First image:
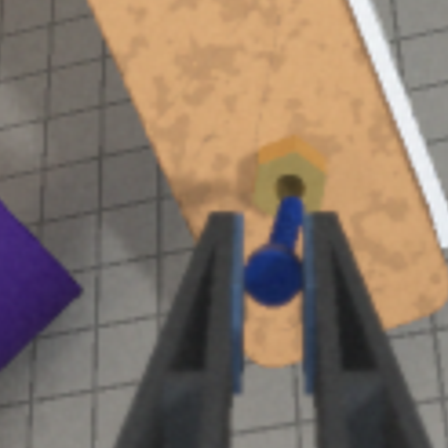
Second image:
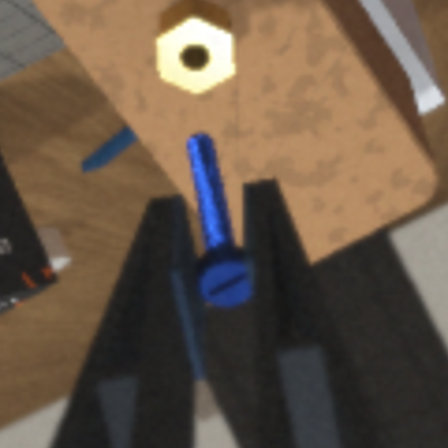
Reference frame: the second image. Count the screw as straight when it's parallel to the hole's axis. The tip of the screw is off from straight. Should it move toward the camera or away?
away
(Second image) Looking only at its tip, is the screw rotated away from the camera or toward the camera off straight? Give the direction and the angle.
Toward the camera, 3°
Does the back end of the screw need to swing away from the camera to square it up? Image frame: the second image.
No
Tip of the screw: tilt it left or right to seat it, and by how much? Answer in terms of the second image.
Right by 6°
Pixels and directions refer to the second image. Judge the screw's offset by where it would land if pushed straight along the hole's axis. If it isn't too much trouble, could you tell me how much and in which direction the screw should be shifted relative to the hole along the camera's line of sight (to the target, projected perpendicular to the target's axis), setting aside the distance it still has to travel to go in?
2.9 mm toward the camera
